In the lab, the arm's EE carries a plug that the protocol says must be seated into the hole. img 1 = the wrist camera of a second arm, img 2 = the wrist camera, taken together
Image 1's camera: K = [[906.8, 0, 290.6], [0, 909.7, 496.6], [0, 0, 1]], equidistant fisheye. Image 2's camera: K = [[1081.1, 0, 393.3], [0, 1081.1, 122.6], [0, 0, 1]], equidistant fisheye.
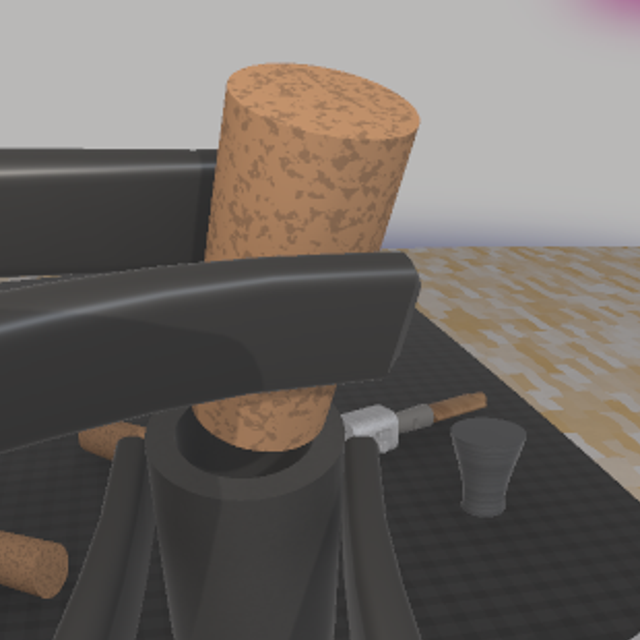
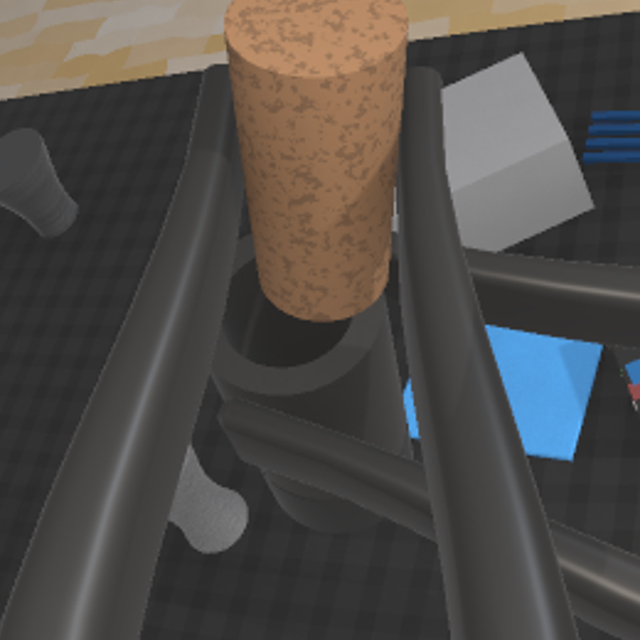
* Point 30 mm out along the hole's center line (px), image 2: (246, 185)
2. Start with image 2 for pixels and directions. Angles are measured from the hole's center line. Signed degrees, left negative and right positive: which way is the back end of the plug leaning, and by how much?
+8°
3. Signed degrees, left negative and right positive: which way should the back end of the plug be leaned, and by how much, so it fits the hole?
-8°
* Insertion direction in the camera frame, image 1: [0.00, 0.73, 0.69]
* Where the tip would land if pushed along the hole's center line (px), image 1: (260, 460)
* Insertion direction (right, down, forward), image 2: [0.08, 0.63, 0.77]
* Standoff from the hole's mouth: 9.8 mm
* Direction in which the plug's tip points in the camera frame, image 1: [-0.18, 0.68, 0.71]
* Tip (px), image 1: (258, 404)
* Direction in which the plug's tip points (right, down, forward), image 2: [-0.03, 0.74, 0.67]
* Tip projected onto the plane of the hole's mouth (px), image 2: (332, 305)
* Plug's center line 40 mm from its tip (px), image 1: (319, 121)
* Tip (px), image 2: (323, 270)
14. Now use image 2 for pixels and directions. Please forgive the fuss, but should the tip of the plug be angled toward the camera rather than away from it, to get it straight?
No
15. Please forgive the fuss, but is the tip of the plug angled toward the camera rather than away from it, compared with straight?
Yes
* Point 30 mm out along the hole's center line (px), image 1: (237, 243)
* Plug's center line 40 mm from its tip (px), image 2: (316, 38)
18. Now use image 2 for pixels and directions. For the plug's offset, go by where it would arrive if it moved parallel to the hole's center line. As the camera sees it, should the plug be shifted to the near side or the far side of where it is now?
the far side
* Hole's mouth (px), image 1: (244, 430)
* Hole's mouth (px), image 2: (286, 306)
